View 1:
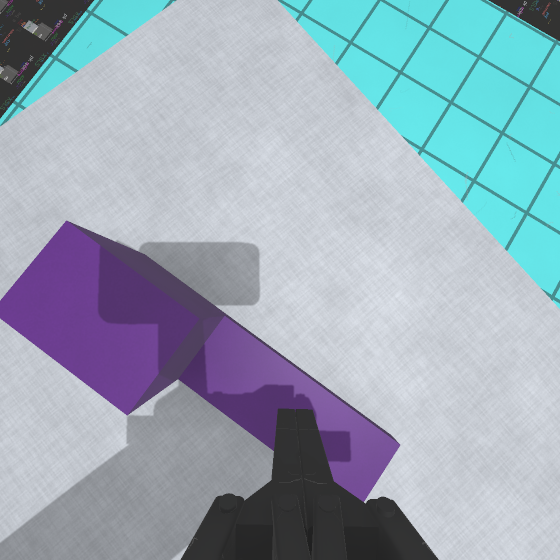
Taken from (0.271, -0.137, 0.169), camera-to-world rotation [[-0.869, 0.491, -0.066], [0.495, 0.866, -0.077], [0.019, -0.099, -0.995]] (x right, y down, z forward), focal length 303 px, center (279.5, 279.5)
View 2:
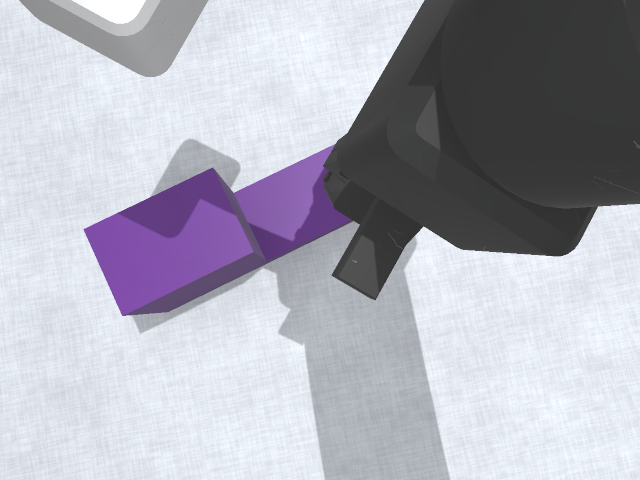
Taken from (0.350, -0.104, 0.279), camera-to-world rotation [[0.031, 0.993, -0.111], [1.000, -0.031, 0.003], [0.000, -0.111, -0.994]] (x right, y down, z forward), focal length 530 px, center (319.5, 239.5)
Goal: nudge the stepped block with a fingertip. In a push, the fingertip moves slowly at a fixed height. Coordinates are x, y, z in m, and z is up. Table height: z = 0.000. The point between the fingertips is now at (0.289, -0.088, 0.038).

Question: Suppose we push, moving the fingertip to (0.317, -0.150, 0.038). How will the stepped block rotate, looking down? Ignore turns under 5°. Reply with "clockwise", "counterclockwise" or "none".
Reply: none
